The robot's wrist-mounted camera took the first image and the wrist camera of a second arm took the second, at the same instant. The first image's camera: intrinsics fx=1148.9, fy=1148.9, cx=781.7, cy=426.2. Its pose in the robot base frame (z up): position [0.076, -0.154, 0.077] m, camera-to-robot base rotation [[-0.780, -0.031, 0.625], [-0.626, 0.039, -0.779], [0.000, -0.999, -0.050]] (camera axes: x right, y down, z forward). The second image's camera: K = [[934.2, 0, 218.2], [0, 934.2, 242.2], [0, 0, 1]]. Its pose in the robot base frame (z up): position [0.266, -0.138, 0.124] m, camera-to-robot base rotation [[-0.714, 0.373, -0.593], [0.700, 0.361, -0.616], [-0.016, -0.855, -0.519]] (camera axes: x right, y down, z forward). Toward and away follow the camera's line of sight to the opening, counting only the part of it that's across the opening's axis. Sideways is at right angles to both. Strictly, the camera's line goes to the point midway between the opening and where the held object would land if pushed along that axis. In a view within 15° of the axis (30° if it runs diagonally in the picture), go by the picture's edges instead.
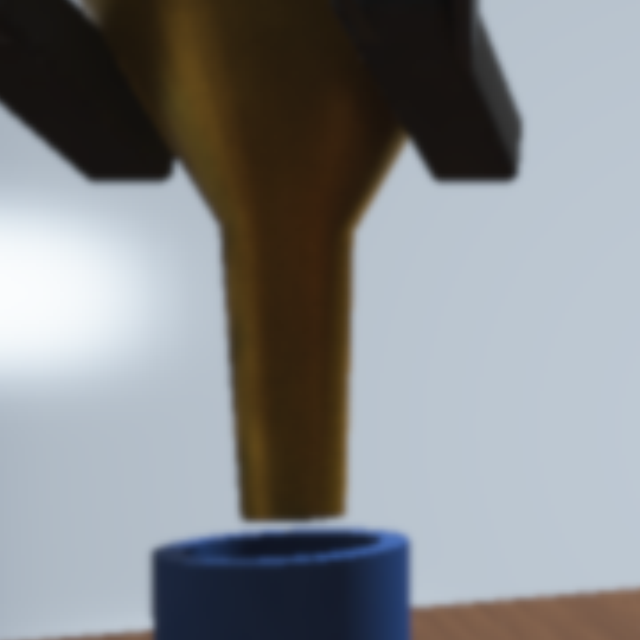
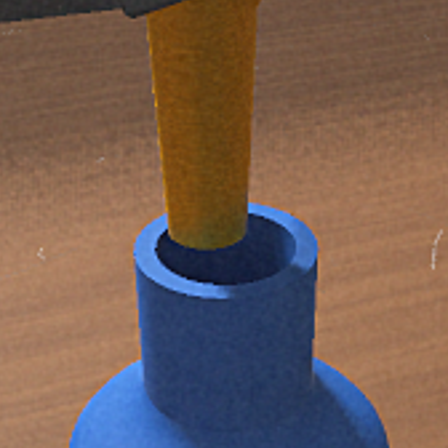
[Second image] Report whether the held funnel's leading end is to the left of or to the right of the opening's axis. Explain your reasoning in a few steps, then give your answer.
Lower end at (207, 228), opening at (225, 245)
Gap along the axis ≈ 2.6 mm
Pushed straight in, it lands at (207, 245)
Its miss has a component of 18.0 px to the left
Scale that way ≈ 7.44 px/mm
Offset = 18.0 / 7.44 = 2.4 mm
Answer: left
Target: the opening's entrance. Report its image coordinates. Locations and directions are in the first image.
(285, 544)
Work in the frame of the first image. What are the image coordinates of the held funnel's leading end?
(294, 516)
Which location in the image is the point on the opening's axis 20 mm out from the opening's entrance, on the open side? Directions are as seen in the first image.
(281, 351)
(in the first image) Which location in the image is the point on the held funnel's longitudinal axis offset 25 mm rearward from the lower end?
(289, 279)
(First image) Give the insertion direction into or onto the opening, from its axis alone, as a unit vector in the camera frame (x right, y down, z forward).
[0.00, 1.00, 0.05]
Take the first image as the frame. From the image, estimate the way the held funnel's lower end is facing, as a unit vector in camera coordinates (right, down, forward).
[0.00, 1.00, 0.05]
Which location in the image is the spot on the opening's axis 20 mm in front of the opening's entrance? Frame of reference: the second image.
(223, 107)
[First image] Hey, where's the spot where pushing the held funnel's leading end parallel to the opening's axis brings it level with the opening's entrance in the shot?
(294, 540)
